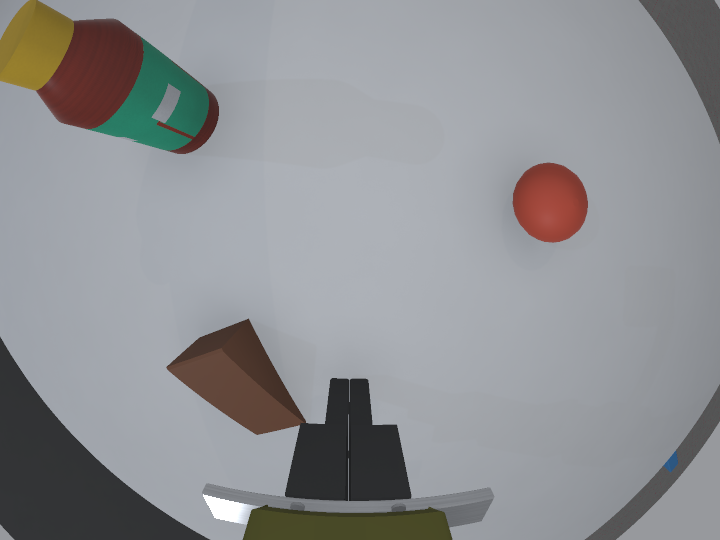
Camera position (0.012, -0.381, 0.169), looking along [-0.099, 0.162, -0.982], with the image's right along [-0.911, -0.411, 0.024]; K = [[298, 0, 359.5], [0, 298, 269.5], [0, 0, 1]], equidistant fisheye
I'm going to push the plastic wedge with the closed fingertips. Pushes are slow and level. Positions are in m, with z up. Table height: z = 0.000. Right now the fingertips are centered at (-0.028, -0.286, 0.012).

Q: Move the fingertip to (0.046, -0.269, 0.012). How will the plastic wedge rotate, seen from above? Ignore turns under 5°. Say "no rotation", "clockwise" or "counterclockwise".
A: counterclockwise

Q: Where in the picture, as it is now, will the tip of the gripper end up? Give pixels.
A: (230, 362)

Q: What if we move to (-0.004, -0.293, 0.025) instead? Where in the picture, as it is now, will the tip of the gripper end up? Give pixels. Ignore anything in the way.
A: (315, 374)

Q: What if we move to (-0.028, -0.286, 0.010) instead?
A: (349, 384)

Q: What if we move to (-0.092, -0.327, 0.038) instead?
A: (483, 387)
